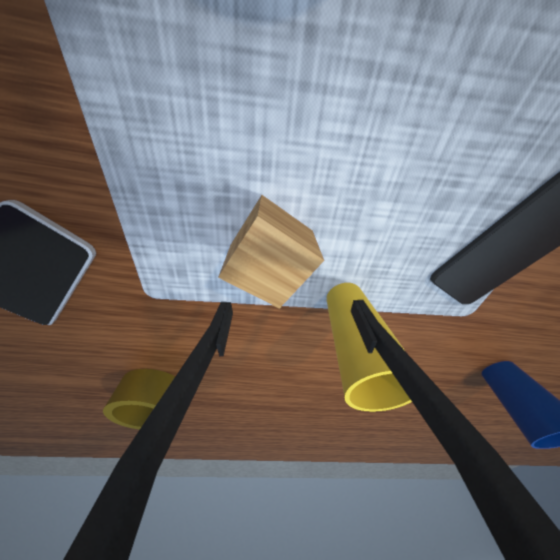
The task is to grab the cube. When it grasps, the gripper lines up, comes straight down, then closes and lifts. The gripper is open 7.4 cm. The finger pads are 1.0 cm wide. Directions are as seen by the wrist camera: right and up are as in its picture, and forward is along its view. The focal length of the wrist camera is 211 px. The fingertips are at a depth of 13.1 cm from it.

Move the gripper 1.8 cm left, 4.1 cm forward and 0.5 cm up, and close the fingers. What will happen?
The fingers miss it, and close on air.
